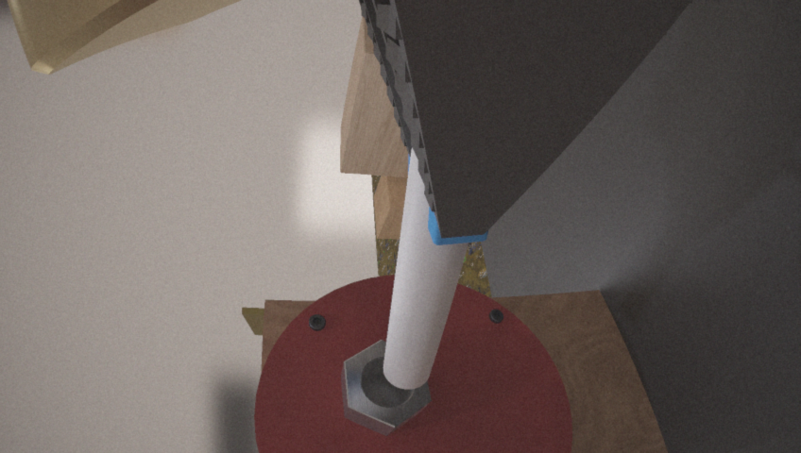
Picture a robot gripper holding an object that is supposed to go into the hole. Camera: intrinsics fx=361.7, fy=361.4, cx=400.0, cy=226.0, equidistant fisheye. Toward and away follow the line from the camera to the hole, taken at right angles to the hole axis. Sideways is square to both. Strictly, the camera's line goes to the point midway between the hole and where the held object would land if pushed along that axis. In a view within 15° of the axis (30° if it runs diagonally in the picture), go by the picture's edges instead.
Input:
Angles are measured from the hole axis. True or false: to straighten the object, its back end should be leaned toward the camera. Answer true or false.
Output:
true
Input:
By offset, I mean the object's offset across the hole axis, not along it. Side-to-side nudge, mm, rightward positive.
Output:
-3.0 mm
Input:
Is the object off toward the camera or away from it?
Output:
away
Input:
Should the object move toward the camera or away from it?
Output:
toward
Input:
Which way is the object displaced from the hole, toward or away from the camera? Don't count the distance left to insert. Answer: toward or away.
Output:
away
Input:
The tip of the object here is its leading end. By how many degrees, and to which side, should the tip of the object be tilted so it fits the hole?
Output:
10° to the left
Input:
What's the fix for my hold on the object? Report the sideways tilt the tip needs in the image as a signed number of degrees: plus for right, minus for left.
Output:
-10°
